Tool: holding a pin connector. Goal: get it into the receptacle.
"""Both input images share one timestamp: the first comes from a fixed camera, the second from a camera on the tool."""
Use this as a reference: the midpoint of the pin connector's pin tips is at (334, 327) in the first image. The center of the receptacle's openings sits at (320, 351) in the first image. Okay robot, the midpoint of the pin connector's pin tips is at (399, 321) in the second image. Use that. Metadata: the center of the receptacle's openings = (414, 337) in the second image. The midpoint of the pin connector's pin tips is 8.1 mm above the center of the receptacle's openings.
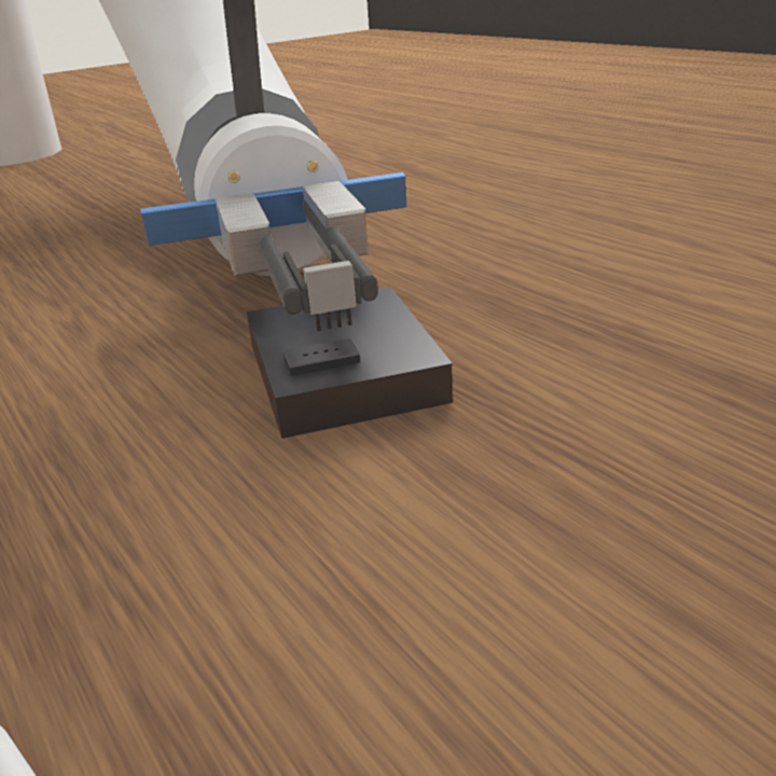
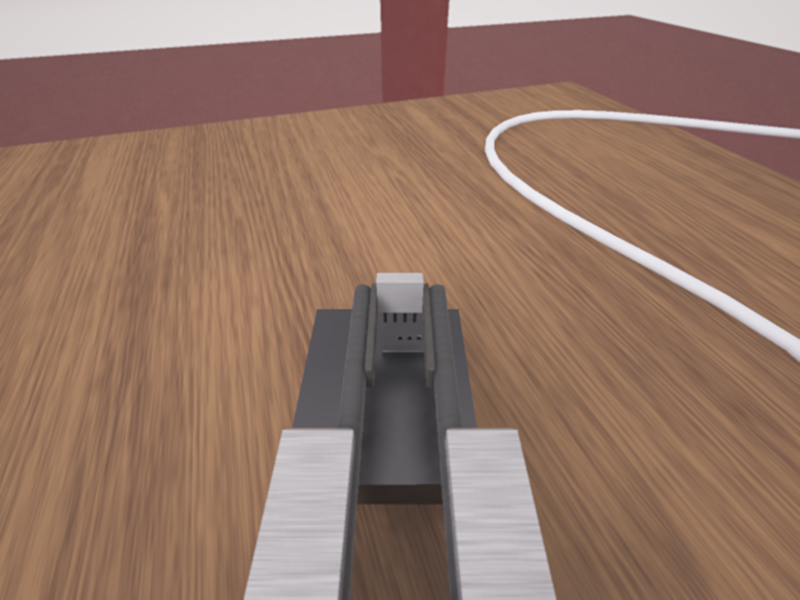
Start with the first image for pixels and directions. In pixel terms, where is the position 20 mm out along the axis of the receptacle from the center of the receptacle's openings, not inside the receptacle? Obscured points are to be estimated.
(314, 296)

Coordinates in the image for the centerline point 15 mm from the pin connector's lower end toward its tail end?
(329, 284)

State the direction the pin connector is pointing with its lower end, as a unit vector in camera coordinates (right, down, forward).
[0.07, 0.88, 0.47]

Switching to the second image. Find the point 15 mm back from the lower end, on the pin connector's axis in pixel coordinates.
(400, 291)

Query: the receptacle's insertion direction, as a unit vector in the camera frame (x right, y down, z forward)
[0.00, 0.73, 0.69]

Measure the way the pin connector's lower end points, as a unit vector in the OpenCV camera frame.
[0.00, 0.71, 0.71]

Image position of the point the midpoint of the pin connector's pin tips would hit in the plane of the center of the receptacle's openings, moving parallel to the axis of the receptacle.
(399, 336)

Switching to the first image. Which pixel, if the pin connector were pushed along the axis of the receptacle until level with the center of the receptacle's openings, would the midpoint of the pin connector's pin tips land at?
(336, 349)

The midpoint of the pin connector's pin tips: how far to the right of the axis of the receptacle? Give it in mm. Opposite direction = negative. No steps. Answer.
5.4

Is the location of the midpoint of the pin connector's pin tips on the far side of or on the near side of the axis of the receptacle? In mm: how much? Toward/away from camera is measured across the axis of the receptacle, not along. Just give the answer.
Far side, 0.2 mm
